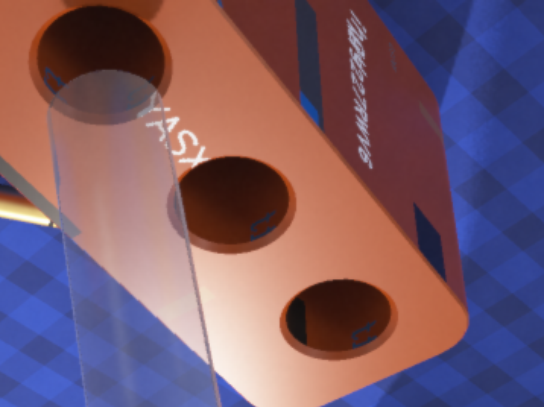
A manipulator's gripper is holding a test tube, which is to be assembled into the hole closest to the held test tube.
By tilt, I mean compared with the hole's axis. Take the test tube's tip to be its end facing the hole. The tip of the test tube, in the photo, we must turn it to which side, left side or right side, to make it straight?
right
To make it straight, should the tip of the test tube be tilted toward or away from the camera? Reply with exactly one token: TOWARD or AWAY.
AWAY
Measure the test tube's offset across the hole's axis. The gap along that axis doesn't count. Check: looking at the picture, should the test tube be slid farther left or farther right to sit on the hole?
Farther left
